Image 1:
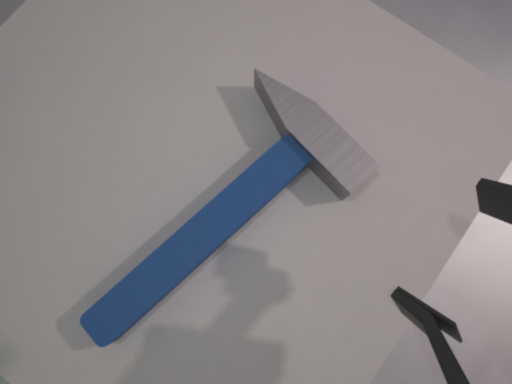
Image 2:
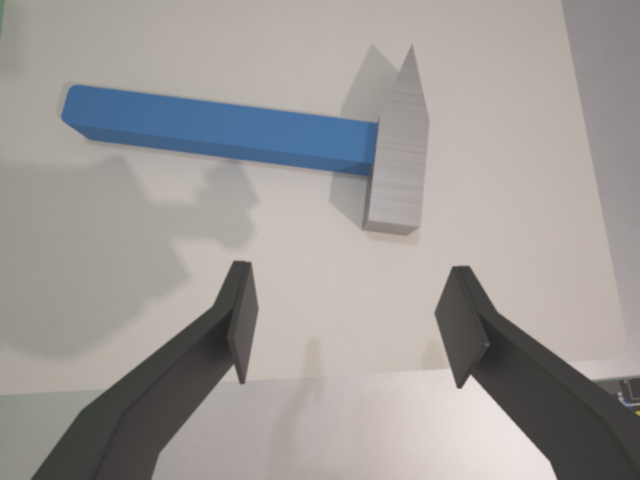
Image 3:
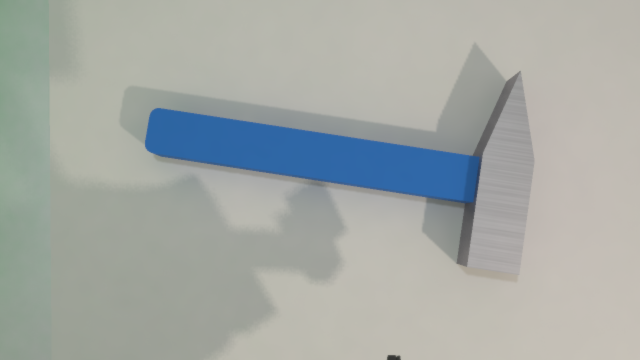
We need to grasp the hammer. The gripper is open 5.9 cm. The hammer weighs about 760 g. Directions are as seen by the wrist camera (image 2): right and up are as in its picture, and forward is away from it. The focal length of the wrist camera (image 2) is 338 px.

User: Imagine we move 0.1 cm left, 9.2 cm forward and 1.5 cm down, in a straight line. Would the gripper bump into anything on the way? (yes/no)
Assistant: no

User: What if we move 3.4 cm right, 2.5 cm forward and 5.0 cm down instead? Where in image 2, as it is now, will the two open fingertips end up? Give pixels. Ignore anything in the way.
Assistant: (356, 405) and (506, 408)

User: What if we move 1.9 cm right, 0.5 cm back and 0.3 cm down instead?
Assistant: (316, 299) and (512, 303)

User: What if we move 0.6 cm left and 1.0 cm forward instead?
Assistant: (243, 282) and (413, 285)

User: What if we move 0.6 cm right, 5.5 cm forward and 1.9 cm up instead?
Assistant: (290, 230) and (413, 233)

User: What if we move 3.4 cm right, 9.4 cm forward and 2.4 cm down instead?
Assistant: (343, 305) and (443, 307)

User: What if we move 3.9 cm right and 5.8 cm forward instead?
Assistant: (358, 269) and (479, 272)

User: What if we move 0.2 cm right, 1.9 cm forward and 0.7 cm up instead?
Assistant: (270, 259) and (428, 263)

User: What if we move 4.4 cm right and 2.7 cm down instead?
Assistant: (396, 370) and (582, 374)
